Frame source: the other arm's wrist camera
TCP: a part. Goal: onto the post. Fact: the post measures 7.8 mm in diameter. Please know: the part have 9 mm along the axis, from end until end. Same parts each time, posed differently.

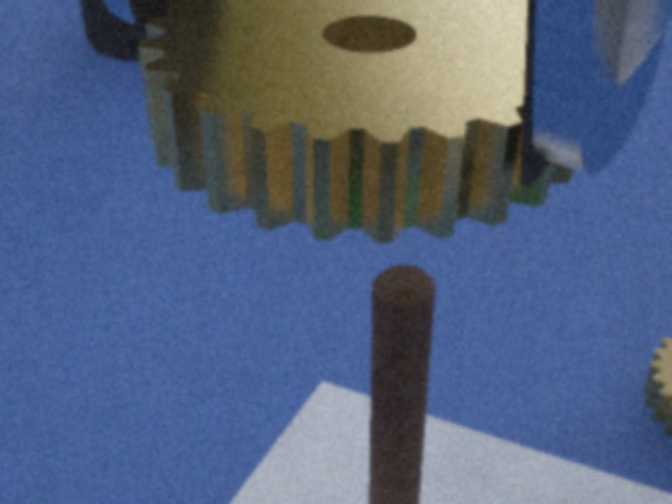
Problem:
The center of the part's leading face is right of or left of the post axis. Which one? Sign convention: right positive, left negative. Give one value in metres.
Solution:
-0.0046
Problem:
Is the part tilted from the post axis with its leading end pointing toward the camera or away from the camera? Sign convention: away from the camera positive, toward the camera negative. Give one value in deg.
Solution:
-2
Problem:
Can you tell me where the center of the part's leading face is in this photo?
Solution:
(366,127)

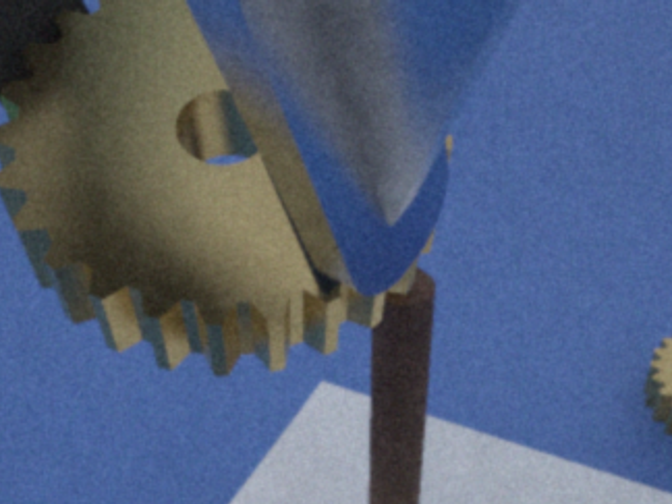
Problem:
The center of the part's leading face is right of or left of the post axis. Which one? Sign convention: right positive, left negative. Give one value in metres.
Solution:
-0.0194
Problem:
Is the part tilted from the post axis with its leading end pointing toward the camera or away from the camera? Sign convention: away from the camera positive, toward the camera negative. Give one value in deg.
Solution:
20
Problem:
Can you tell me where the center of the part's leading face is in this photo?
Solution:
(229,190)

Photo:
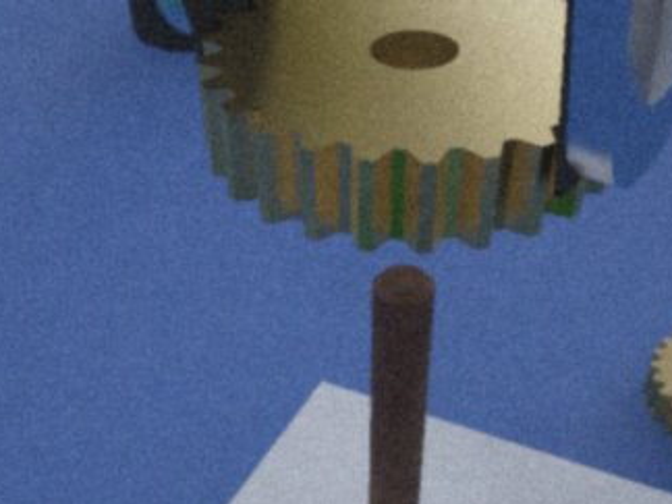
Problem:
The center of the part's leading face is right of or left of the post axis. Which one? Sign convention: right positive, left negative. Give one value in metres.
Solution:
0.0000
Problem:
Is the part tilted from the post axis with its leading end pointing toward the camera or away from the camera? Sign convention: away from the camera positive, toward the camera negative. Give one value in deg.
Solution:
0
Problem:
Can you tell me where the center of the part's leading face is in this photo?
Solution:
(410,135)

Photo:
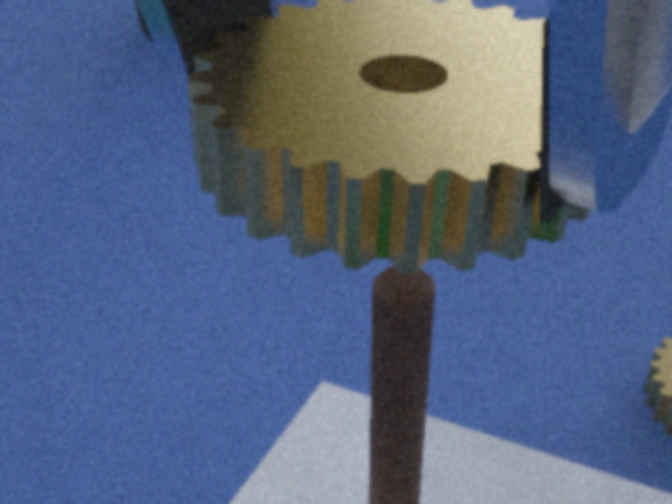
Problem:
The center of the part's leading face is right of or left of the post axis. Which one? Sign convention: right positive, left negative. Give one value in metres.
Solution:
-0.0013
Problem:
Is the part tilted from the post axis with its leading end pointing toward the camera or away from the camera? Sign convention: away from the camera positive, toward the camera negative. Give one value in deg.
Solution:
-2
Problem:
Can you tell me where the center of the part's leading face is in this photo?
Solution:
(397,158)

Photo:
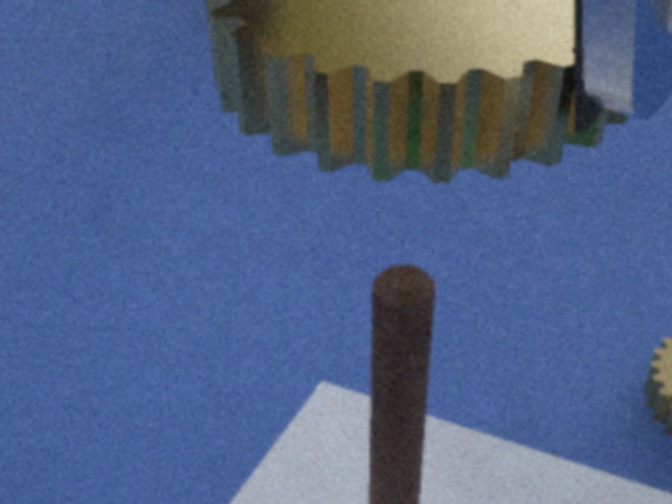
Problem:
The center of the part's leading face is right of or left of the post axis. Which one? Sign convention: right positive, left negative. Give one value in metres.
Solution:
0.0012
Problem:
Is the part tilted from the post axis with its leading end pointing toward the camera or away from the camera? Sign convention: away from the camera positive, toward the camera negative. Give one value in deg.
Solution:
0
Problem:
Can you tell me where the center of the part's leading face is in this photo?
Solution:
(424,71)
